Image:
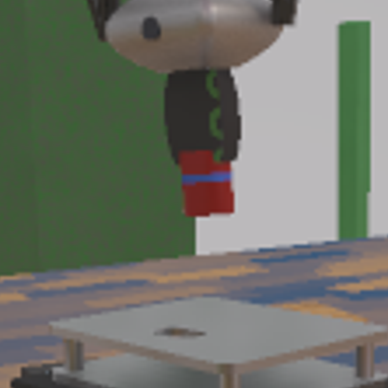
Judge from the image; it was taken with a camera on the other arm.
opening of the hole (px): x=179, y=331
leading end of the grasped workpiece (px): x=209, y=214
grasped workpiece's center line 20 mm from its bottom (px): x=203, y=129
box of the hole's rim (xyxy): [154, 326, 205, 337]
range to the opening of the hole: 29.6 cm
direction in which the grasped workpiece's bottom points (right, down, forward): [0.07, 0.98, 0.18]
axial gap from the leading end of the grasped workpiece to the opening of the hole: 2.87 cm
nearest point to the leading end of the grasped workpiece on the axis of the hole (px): x=176, y=214
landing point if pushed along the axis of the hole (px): x=212, y=332
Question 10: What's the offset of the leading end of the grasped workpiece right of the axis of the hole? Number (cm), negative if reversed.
0.80
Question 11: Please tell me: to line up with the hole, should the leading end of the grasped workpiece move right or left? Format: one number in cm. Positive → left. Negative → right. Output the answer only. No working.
0.80
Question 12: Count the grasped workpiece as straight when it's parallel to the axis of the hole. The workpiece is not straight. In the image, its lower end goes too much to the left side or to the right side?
right
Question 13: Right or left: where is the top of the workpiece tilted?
left
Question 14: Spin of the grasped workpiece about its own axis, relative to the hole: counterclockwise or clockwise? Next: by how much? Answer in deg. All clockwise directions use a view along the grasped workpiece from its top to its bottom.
Hard to tell from this view: somewhere between 5.0 deg clockwise and 25.0 deg counterclockwise. I'd look again from closer, or from another side.
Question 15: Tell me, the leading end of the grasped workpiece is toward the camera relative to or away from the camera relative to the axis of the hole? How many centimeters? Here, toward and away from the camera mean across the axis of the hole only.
Unclear from this view: somewhere between 0.50 cm toward and 1.40 cm away. I'd look again from closer, or from another side.
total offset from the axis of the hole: 0.81 cm
